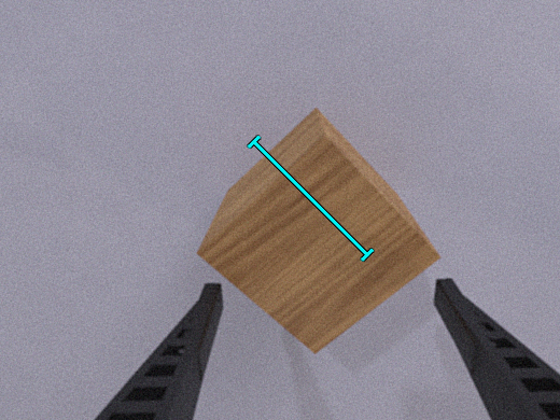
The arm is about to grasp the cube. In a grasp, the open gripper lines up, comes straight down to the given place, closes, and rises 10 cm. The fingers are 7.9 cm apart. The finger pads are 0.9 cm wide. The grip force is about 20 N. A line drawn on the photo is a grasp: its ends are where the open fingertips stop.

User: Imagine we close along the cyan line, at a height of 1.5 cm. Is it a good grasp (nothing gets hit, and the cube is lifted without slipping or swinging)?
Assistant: Yes.
